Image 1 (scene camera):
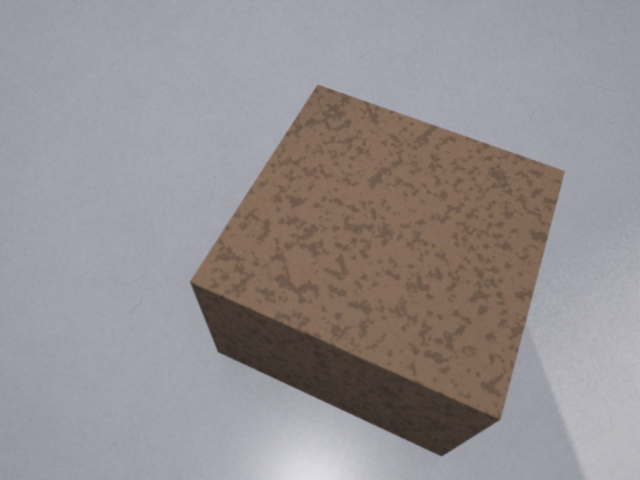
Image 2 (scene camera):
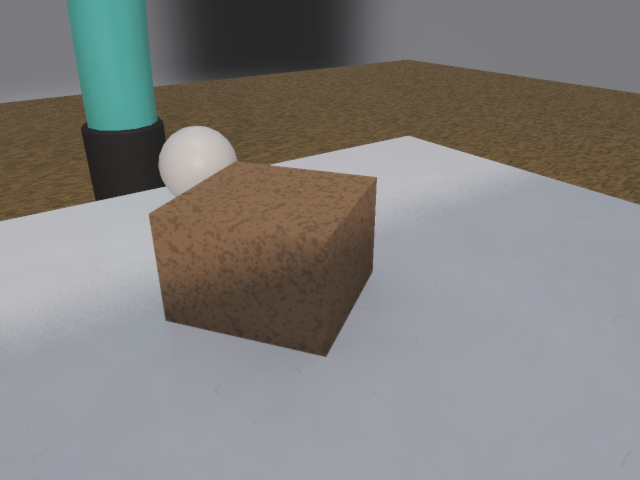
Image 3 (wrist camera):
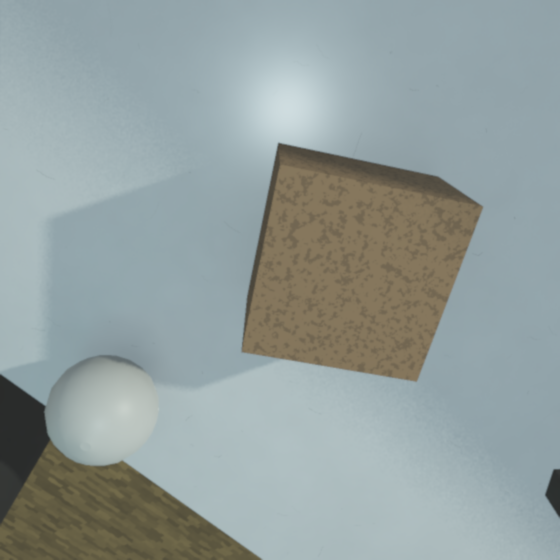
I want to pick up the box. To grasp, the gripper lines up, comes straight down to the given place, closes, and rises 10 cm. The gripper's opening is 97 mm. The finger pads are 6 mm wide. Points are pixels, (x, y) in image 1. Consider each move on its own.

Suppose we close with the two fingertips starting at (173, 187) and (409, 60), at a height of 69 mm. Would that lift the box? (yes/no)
no

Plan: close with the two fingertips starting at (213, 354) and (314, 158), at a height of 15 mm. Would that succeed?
Yes

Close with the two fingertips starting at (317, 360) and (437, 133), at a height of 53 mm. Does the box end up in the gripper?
Yes

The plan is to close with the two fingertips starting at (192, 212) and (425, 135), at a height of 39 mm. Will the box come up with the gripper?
No.

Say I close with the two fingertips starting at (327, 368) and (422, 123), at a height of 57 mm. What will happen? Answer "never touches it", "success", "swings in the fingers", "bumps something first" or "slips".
success

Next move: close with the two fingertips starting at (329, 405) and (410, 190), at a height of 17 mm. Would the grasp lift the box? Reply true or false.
true

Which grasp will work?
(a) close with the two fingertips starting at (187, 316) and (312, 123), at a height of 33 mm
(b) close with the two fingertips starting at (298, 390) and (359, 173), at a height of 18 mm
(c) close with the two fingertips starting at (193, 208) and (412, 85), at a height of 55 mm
(b)

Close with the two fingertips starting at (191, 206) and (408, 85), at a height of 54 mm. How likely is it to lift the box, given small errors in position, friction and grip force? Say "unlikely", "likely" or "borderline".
unlikely

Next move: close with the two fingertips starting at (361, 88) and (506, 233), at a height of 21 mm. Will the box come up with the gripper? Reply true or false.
false

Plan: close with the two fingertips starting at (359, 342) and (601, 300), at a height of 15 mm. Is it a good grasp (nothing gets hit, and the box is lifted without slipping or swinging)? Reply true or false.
false
